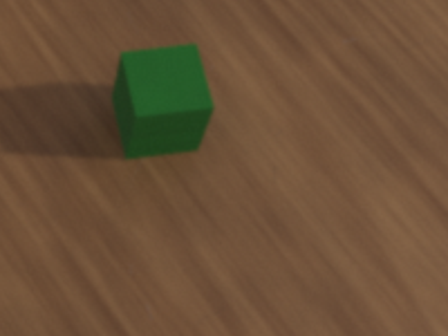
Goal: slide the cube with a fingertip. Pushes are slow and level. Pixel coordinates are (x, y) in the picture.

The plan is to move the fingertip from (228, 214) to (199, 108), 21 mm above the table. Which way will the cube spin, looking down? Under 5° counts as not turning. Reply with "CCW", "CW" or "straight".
CCW
